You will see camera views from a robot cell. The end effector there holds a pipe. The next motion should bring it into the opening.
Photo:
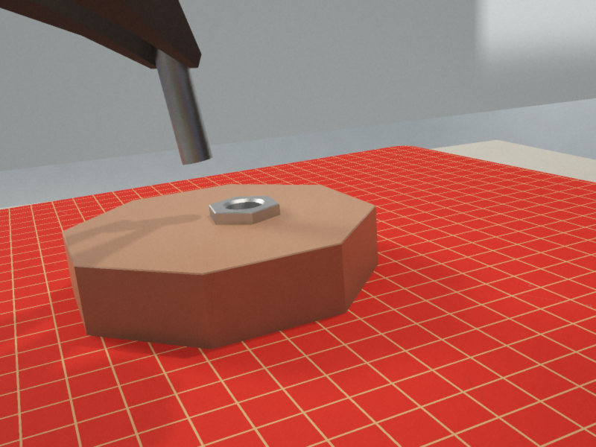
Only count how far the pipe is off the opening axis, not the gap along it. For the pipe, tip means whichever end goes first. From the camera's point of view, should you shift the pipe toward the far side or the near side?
The near side
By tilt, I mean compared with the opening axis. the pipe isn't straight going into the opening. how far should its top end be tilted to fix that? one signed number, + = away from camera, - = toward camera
-3°
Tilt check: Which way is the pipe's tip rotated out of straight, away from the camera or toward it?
The tip is rotated 3° toward the camera.
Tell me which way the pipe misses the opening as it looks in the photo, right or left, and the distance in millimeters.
Left, 15 millimeters
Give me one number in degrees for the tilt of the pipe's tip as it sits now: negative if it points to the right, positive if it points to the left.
-8°
